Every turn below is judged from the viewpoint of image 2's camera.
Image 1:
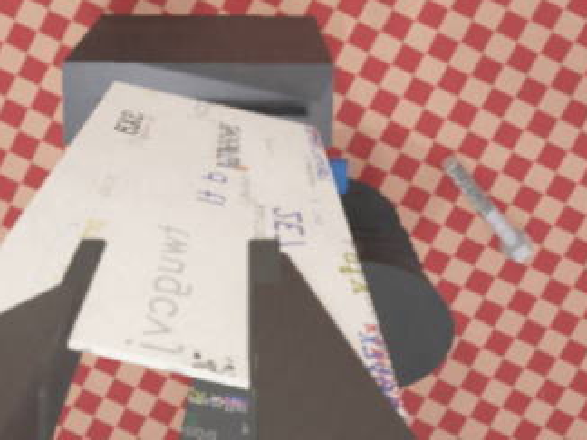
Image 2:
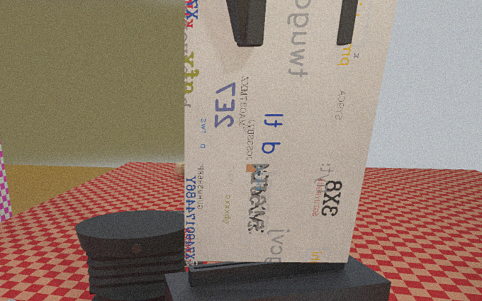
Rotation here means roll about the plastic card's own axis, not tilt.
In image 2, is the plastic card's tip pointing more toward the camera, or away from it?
away
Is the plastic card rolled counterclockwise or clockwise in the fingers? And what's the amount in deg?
clockwise, 13°
